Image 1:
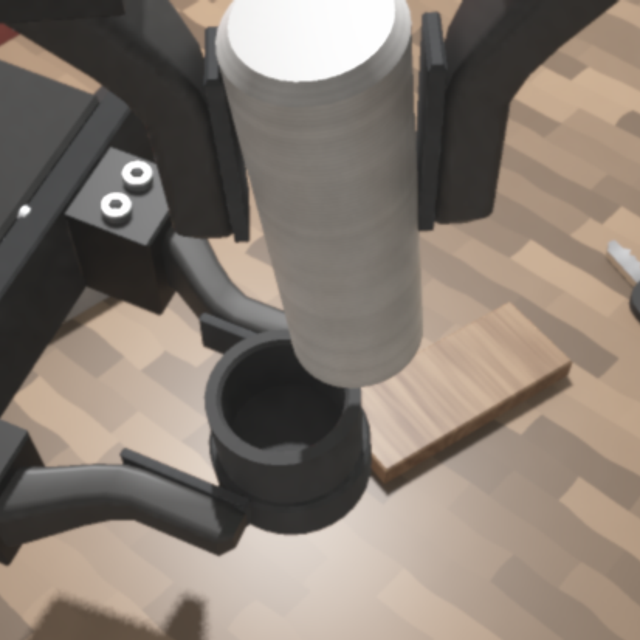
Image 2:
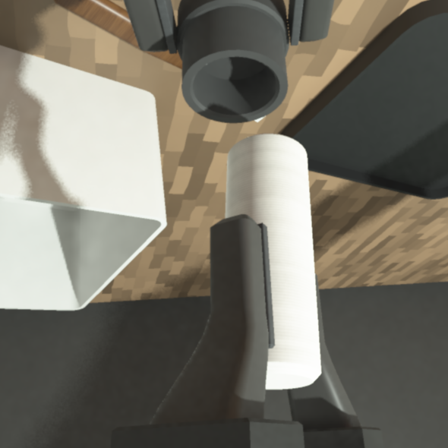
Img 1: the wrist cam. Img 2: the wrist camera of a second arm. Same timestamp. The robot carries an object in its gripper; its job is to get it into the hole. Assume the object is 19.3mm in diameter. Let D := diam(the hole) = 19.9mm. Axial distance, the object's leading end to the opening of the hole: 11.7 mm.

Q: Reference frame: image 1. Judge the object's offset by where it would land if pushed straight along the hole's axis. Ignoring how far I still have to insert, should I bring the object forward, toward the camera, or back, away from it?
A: I should bring it forward.
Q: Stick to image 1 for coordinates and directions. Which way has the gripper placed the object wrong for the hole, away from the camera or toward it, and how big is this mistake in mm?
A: Away from the camera, 1.4 mm.
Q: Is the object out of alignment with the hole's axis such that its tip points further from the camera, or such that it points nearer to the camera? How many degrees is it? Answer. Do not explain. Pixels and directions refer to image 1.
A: further, 1°
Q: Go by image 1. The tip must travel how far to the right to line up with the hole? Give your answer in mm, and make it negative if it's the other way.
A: -12.3
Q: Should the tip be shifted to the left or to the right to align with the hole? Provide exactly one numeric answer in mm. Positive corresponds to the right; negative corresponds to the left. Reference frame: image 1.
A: -12.3
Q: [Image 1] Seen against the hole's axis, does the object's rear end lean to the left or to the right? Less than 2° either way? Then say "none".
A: left
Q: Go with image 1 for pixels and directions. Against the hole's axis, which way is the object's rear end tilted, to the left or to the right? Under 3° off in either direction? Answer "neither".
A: left
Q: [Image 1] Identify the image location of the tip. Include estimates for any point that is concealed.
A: (358, 336)
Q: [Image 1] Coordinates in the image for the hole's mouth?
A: (282, 395)
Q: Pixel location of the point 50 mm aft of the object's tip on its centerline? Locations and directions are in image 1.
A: (314, 48)
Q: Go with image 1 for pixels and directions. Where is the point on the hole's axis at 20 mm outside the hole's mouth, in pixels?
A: (270, 317)
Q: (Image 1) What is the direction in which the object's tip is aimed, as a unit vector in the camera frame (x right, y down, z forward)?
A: [0.11, 0.36, 0.93]
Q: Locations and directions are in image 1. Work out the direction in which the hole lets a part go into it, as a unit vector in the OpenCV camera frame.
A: [0.04, 0.38, 0.92]
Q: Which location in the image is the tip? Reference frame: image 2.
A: (266, 154)
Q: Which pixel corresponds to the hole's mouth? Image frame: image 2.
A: (235, 90)
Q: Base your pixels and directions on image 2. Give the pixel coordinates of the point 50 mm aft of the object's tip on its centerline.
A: (269, 362)
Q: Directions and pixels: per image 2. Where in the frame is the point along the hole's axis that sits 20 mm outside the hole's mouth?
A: (237, 161)
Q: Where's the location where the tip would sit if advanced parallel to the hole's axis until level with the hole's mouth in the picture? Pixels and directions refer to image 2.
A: (264, 116)
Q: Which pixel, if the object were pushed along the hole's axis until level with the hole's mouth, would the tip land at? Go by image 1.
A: (359, 380)
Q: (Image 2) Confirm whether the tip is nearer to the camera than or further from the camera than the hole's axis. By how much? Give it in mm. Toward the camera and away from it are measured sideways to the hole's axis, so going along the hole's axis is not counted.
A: further, 10.3 mm
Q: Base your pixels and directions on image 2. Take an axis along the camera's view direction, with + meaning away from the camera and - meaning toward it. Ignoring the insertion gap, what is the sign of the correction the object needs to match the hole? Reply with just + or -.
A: -
